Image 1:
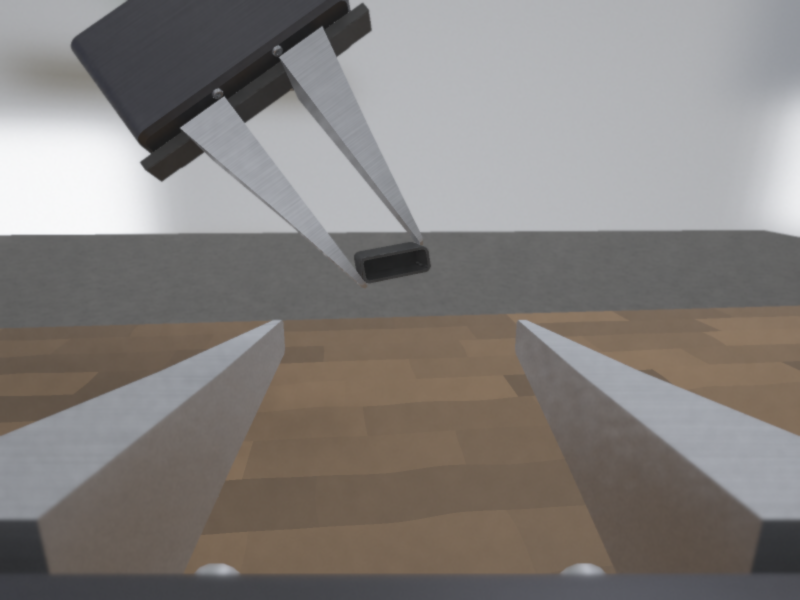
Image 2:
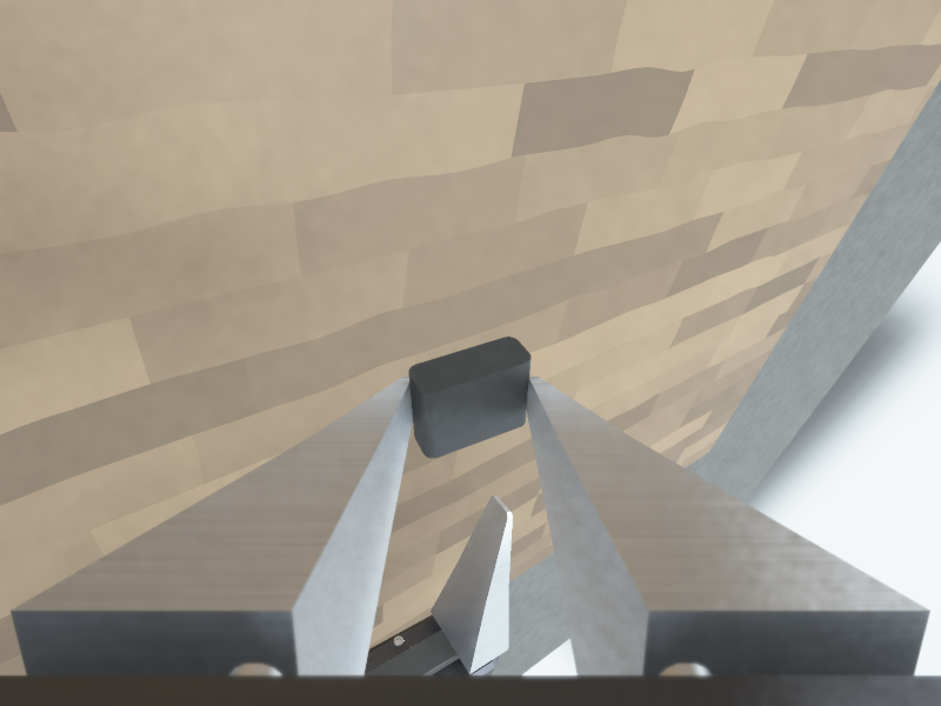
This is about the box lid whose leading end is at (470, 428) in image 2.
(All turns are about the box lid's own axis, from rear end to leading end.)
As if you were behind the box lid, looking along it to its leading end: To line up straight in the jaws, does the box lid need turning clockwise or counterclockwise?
Clockwise
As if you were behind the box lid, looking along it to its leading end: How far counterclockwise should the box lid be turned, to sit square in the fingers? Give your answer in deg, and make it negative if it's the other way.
-26
